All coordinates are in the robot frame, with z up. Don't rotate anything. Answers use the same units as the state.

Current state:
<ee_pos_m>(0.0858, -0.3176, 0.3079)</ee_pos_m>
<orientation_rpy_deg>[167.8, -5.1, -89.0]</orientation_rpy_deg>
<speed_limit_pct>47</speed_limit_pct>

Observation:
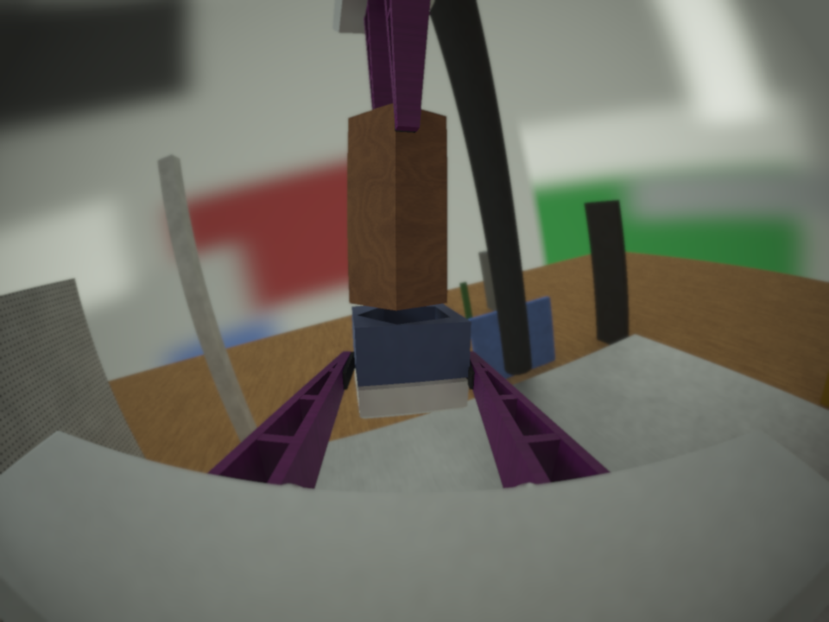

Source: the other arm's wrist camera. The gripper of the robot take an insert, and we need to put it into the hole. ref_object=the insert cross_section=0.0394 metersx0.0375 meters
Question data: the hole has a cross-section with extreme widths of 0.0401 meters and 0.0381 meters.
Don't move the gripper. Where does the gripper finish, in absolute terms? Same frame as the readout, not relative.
(0.0858, -0.3176, 0.3079)
